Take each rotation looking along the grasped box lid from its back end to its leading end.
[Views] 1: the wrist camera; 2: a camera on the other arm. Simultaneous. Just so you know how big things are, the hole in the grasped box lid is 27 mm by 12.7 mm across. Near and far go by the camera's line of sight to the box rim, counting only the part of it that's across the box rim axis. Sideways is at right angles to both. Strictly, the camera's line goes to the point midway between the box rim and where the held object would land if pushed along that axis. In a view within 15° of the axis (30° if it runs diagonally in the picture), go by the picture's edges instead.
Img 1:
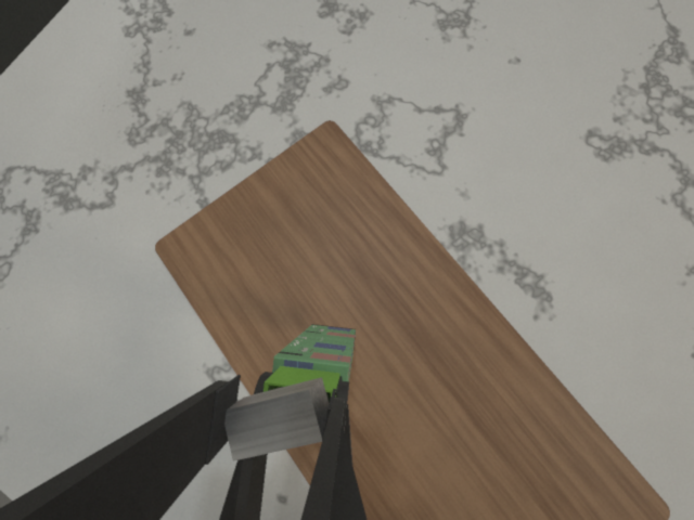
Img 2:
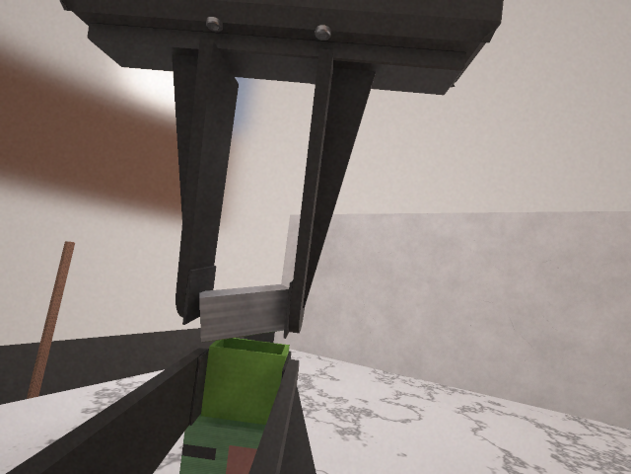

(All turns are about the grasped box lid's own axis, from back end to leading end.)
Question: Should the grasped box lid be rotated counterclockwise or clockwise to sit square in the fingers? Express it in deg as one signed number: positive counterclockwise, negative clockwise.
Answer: -24

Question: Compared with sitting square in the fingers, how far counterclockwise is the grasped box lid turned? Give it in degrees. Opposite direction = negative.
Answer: 24
